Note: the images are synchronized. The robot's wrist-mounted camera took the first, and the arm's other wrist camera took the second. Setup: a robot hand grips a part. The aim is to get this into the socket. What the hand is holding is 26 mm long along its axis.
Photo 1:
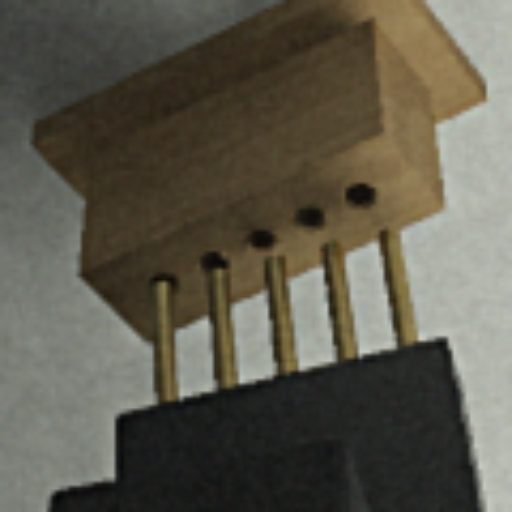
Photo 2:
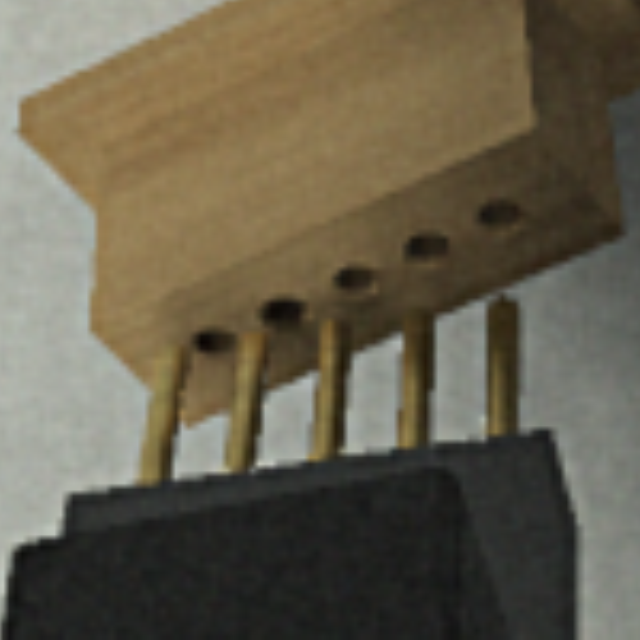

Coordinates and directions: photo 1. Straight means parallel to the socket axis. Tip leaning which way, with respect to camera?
Toward the camera.
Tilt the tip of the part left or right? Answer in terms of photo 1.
Right
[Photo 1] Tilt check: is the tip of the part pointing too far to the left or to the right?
left
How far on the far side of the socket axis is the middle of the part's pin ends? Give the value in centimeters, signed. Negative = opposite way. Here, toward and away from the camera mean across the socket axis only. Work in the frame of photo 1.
-0.04
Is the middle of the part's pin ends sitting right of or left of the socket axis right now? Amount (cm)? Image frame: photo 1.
0.06 cm right
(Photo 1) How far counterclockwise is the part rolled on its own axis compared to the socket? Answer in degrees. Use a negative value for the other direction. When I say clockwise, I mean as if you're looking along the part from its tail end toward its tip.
-18
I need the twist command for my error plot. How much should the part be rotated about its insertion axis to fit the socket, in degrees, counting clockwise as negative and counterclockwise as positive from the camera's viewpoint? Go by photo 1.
18°
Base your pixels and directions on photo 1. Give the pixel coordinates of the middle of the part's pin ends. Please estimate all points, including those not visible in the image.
x=274, y=262
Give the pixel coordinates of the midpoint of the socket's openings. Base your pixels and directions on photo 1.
x=261, y=242
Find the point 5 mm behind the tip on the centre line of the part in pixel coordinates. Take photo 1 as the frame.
x=287, y=371
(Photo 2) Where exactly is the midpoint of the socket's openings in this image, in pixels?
x=355, y=283
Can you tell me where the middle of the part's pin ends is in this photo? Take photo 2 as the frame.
x=336, y=332
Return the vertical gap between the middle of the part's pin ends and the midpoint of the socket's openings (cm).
0.14
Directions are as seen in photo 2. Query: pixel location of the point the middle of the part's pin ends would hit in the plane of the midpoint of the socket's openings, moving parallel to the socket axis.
x=336, y=292
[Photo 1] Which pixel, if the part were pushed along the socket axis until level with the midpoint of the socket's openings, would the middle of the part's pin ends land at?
x=274, y=235
